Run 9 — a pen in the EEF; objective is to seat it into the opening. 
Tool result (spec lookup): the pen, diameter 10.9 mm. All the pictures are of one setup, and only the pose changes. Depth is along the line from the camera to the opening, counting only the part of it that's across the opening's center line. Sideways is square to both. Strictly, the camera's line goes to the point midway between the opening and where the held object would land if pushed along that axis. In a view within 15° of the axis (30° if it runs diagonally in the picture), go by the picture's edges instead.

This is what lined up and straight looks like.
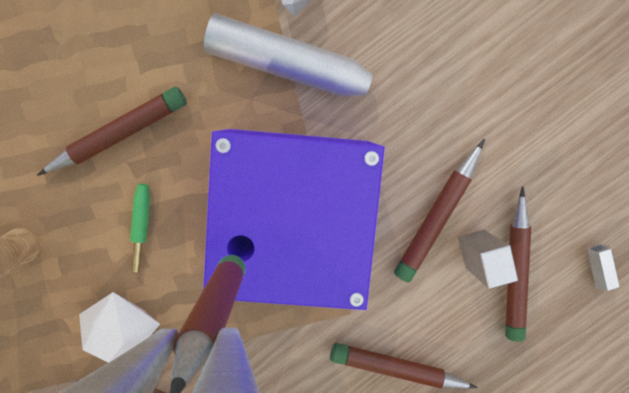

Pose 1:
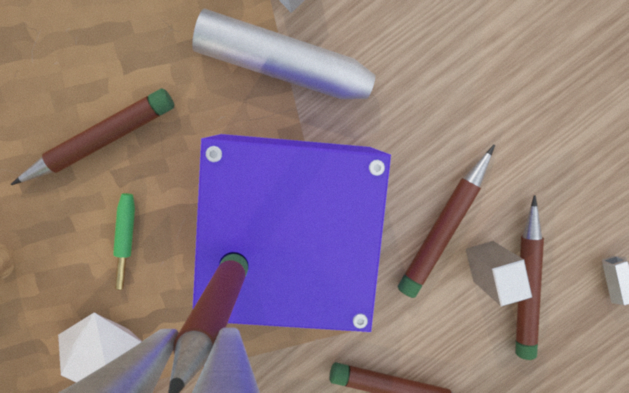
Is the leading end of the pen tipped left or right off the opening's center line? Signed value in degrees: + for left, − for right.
-2
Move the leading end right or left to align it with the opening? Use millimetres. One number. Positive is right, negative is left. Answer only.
-0.4
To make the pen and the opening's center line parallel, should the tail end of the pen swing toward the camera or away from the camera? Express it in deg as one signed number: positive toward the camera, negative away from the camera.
1
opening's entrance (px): (233, 266)

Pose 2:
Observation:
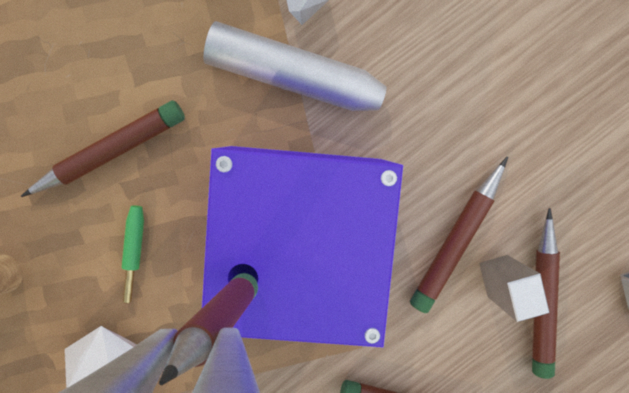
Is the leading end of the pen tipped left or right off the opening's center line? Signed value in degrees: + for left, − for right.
-6
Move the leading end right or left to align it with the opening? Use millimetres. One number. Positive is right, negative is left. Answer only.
-1.8
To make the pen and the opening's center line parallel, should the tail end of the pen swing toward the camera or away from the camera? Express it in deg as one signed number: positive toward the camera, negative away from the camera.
-3
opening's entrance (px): (243, 278)

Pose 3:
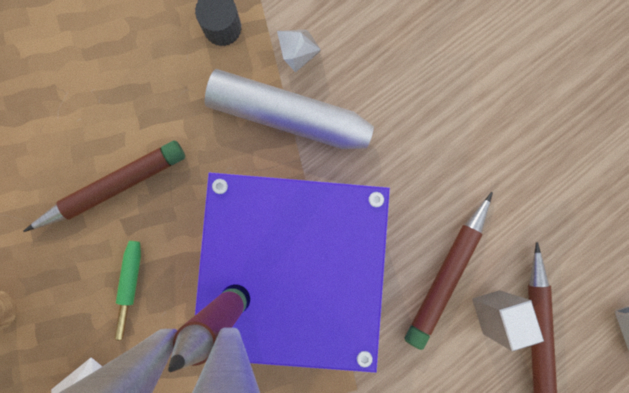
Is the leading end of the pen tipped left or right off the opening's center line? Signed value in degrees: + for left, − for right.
0
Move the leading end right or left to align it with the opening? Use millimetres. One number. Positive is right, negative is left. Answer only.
0.1
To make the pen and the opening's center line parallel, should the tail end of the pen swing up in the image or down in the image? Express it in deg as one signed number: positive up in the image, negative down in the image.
0
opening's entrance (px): (235, 299)
